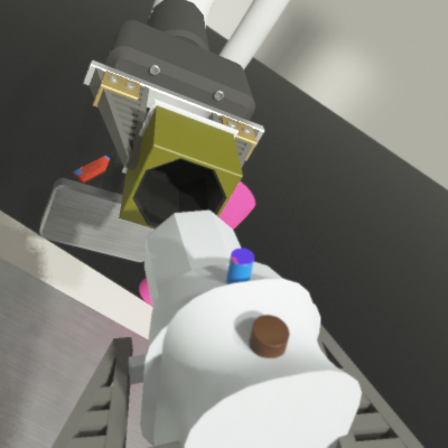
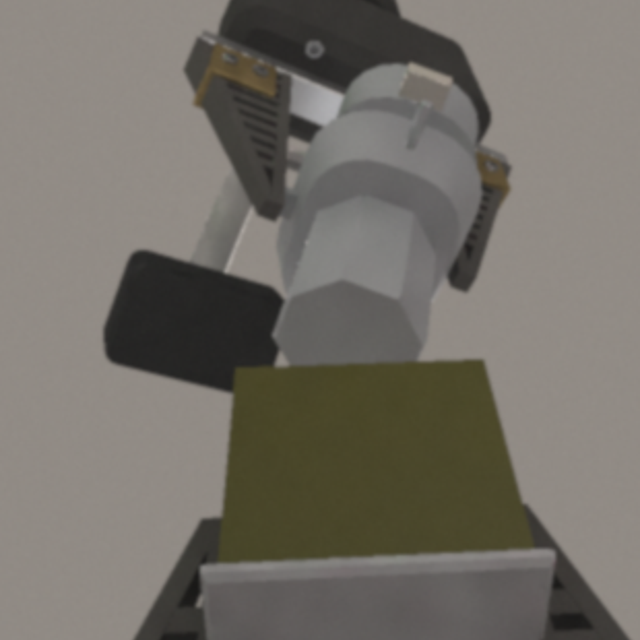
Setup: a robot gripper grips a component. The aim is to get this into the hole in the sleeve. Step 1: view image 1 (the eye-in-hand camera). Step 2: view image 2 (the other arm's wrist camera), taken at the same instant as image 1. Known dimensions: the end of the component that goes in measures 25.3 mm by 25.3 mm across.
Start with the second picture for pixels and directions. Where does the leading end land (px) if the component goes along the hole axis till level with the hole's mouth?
(357, 479)

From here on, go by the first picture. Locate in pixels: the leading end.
(187, 244)

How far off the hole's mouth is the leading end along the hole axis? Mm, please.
29.0 mm

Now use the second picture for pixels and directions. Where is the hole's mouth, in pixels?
(359, 451)

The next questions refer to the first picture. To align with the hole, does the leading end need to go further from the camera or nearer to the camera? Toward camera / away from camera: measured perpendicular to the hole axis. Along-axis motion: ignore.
further

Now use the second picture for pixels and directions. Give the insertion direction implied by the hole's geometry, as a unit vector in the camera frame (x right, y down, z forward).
[0.05, 0.44, -0.90]

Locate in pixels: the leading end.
(347, 342)

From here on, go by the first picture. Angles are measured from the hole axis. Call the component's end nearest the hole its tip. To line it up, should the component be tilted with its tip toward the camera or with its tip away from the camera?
Tilt it 1.9° with its tip away from the camera.

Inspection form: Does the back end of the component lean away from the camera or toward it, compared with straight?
The back end leans 1.9° away from the camera.

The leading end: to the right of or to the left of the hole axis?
right

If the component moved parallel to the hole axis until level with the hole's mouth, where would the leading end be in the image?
(185, 185)

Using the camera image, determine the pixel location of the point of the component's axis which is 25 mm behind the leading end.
(210, 314)

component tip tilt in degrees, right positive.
-11.5

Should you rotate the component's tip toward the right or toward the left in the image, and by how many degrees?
Toward the right, 11.5°

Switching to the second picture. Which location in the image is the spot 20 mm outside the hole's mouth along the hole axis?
(351, 353)

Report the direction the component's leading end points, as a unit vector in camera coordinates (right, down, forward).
[-0.14, 0.38, -0.91]

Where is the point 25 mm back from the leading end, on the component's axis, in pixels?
(365, 263)

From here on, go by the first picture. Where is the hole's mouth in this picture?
(180, 197)
